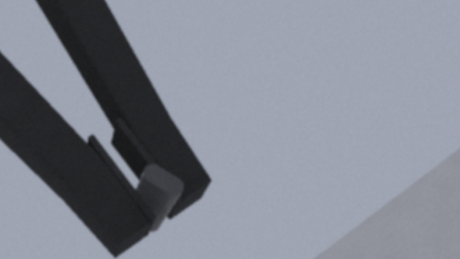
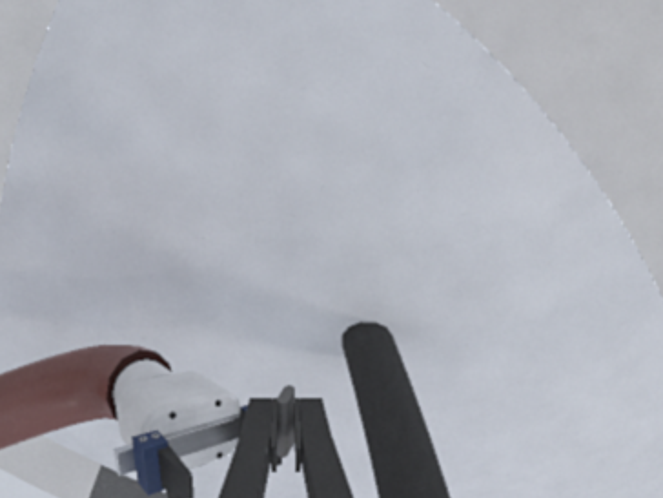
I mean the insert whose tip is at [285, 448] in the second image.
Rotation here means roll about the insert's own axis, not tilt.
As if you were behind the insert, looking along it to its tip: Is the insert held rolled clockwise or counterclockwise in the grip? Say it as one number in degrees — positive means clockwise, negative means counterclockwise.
23
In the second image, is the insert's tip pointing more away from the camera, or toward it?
Away
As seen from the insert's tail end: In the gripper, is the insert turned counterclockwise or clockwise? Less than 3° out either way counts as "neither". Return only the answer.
Clockwise
